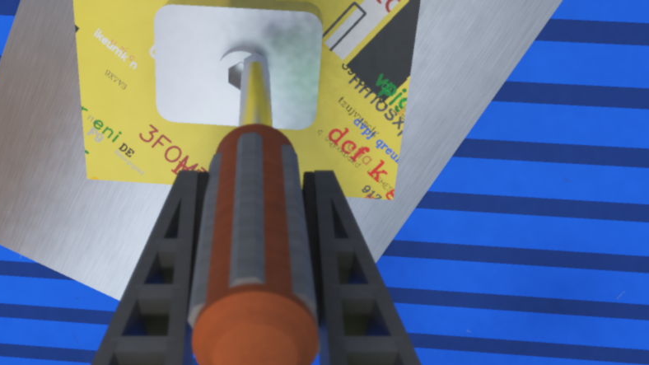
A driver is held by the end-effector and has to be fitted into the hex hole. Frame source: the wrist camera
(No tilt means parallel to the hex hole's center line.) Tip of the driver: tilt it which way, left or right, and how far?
5° to the right

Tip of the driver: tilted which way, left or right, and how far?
5° to the left

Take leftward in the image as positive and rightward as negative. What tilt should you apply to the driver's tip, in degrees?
-5°

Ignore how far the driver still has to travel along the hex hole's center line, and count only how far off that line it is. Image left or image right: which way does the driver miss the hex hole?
Image right

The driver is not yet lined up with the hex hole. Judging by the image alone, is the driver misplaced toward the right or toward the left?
Toward the right

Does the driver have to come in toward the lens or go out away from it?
out

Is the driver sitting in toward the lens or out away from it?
in
